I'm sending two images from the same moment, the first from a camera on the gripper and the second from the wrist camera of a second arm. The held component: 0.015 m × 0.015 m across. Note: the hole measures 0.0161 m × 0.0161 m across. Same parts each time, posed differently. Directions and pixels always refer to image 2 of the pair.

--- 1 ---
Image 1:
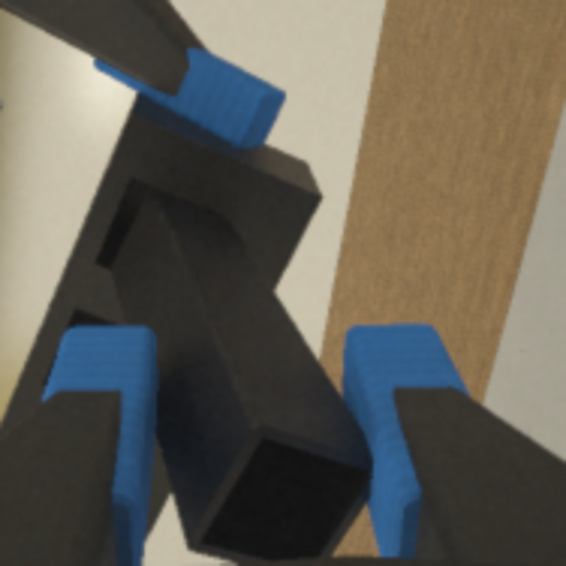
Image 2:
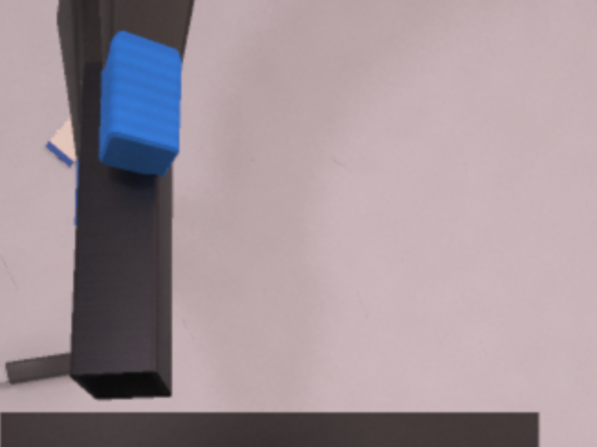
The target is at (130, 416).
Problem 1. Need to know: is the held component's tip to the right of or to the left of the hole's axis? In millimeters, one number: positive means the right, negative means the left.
-1.1
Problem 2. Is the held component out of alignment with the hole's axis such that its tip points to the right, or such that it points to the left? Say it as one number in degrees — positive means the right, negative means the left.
-1
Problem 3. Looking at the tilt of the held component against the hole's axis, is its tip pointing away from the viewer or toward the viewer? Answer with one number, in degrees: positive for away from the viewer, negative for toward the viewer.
-12
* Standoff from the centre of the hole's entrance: 5.3 mm

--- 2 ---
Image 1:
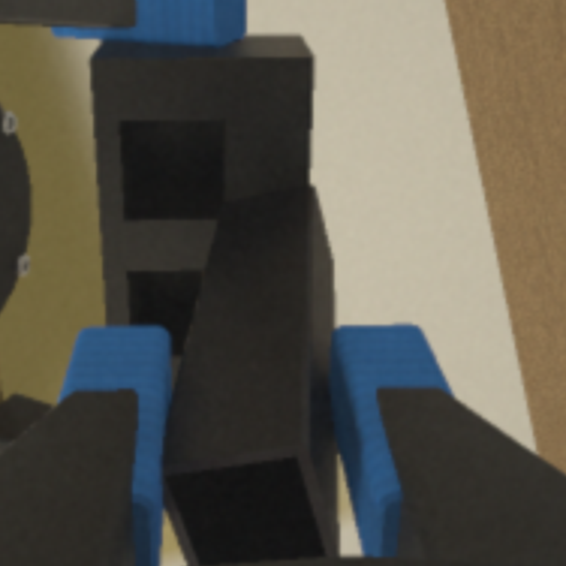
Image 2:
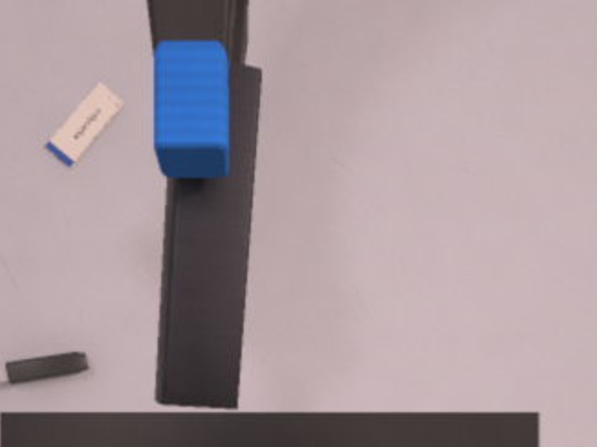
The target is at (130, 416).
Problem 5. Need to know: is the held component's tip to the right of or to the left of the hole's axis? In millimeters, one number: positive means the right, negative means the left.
11.9
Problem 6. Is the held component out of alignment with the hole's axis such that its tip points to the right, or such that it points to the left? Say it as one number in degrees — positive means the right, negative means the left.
-3
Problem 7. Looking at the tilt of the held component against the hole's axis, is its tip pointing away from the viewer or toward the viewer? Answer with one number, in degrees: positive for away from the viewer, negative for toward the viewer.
7
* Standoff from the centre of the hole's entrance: 3.1 mm

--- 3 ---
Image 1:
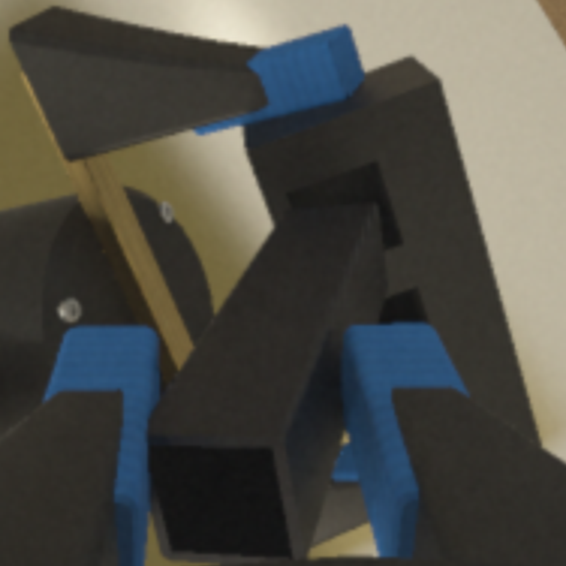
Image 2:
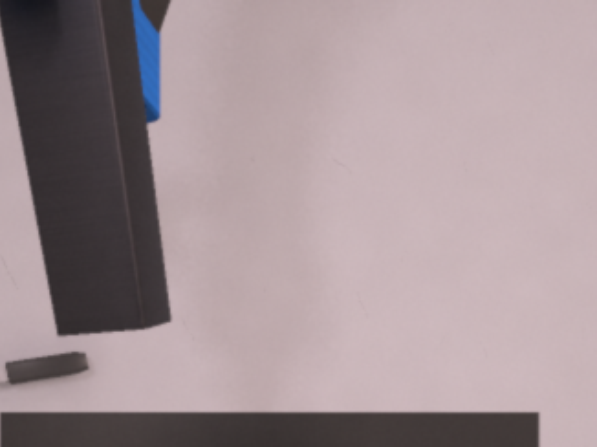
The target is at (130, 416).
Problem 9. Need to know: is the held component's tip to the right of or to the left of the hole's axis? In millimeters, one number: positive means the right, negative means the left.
-2.1
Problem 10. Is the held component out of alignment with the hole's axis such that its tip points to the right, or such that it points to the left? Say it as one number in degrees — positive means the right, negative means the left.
9
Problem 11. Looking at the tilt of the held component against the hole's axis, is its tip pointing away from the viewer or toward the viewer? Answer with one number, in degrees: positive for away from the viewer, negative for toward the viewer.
15
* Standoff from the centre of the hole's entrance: 14.6 mm

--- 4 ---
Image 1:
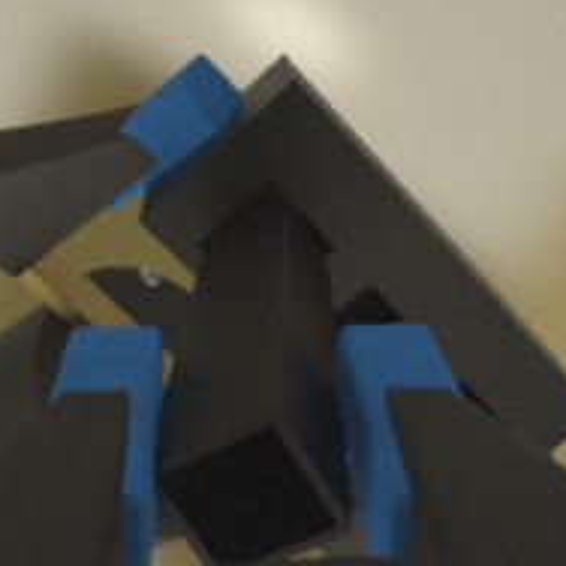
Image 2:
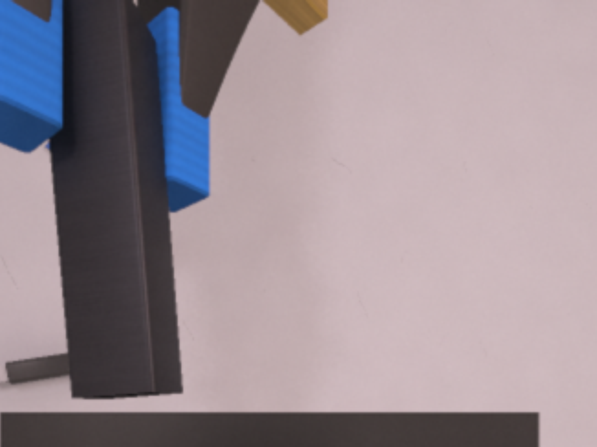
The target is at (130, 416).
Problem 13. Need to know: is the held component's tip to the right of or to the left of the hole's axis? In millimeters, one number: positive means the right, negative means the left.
0.0
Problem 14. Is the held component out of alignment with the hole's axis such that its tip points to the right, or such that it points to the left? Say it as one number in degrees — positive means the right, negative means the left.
5
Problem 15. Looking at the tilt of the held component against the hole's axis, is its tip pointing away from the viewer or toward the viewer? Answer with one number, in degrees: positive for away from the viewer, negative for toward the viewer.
3
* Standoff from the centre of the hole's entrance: 3.6 mm
